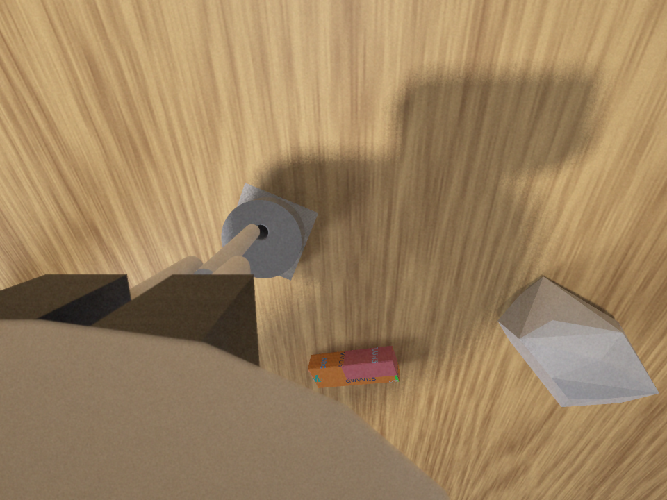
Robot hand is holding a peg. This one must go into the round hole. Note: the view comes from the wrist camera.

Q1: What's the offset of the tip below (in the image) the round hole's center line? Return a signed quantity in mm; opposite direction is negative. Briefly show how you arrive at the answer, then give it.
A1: Tip at x=252, y=231, round hole at x=260, y=232
Gap along the axis ≈ 11.9 mm
Pushed straight in, it lands at x=257, y=227
Its miss has a component of 4.6 px up in the image
Scale that way ≈ 1.73 px/mm
Offset = 4.6 / 1.73 = 2.7 mm
So: -2.7
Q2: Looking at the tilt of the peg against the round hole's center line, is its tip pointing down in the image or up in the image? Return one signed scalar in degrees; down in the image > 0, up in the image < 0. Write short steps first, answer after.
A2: Tip at x=252, y=231
50 mm back along its center line: x=225, y=259
If it were straight, that would be at x=218, y=255
The difference has a component of 4.2 px down in the image
At about 2.57 px/mm, that's 4.2 / 2.57 = 1.6 mm
Its rear end leans asin(1.6 / 50) = 2° that way, so its tip points up in the image
So: -2
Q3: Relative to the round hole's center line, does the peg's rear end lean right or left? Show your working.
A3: Tip at x=252, y=231
50 mm back along its center line: x=225, y=259
If it were straight, that would be at x=218, y=255
The difference has a component of 5.7 px right
At about 2.65 px/mm, that's 5.7 / 2.65 = 2.2 mm
Its rear end leans asin(2.2 / 50) = 3° that way, so its tip points left
So: Right
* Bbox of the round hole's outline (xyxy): [253, 224, 268, 239]
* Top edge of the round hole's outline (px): x=260, y=224
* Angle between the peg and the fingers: 3°
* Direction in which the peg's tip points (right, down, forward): [-0.04, -0.27, 0.96]
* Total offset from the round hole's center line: 3.1 mm
